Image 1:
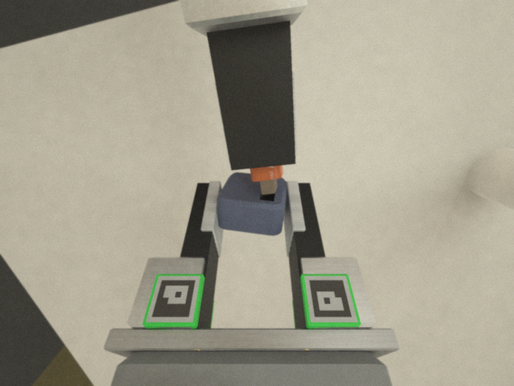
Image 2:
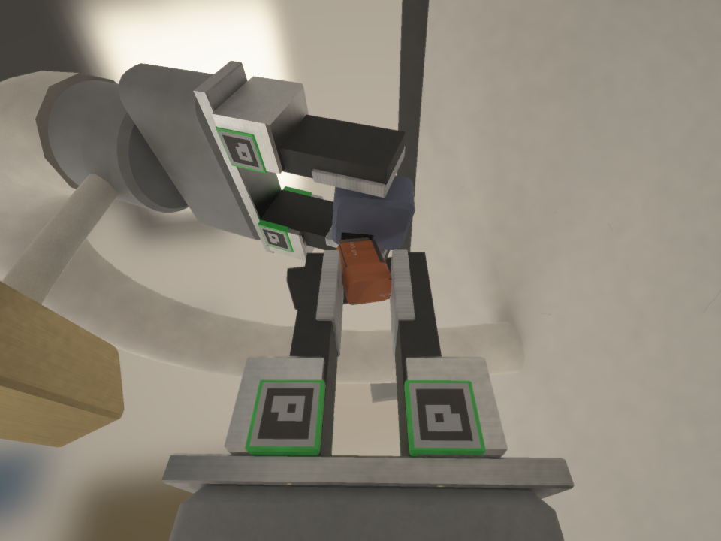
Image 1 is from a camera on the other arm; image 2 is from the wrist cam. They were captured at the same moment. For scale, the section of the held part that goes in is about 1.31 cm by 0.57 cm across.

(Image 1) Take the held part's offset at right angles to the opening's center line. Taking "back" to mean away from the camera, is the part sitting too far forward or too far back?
too far forward

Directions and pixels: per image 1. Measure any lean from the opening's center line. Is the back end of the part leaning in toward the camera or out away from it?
away

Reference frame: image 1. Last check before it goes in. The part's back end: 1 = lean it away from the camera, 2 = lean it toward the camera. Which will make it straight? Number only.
2

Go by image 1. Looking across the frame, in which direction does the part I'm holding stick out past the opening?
To the right.

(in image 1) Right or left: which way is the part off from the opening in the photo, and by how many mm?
Right, 0.8 mm

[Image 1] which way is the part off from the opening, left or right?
right

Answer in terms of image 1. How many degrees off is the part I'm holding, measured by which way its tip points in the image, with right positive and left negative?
13°

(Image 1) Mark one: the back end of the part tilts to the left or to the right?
left
